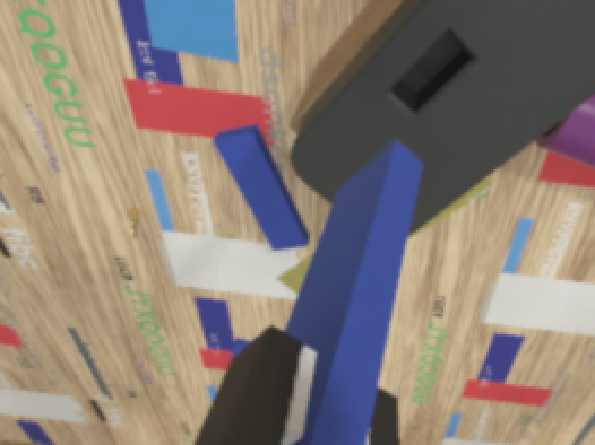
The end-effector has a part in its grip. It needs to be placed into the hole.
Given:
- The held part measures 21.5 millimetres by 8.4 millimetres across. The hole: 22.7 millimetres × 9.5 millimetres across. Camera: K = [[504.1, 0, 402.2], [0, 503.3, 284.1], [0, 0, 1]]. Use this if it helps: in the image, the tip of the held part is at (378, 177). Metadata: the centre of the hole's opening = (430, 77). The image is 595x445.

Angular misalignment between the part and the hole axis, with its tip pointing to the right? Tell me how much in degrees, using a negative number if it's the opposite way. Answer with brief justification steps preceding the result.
Tip at (378, 177)
50 mm back along its center line: (327, 347)
If it were straight, that would be at (350, 341)
The difference has a component of 22.8 px to the left
At about 5.96 px/mm, that's 22.8 / 5.96 = 3.8 mm
Its tail end leans asin(3.8 / 50) = 4° that way, so its tip points to the right
Answer: 4
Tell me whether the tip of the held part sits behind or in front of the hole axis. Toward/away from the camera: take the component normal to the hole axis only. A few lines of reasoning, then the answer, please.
Tip at (378, 177), hole at (430, 77)
Gap along the axis ≈ 38.4 mm
Pushed straight in, it lands at (390, 105)
Its miss has a component of 32.9 px away from the viewer
Scale that way ≈ 3.44 px/mm
Offset = 32.9 / 3.44 = 9.6 mm
Answer: Behind
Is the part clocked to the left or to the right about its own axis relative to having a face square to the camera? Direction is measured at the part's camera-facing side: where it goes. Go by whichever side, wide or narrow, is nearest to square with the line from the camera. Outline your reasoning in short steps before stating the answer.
Across its tip, its midline runs from (365, 166) to (391, 188)
Square to the camera, that would run from (361, 172) to (395, 182)
So it's rolled about 28° to the right
Answer: Right
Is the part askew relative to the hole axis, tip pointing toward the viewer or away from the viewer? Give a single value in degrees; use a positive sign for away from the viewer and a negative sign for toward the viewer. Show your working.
If it were straight, the part would be seen about 33° from end-on
It's seen about 37° from end-on
Its tail end leans 37 - 33 = 4° away from the viewer, so its tip points toward the viewer
Answer: -4
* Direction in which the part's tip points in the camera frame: [0.14, -0.72, 0.68]
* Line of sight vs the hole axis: 22°
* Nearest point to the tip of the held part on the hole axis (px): (427, 146)
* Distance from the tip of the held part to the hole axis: 14.1 mm
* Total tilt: 5°
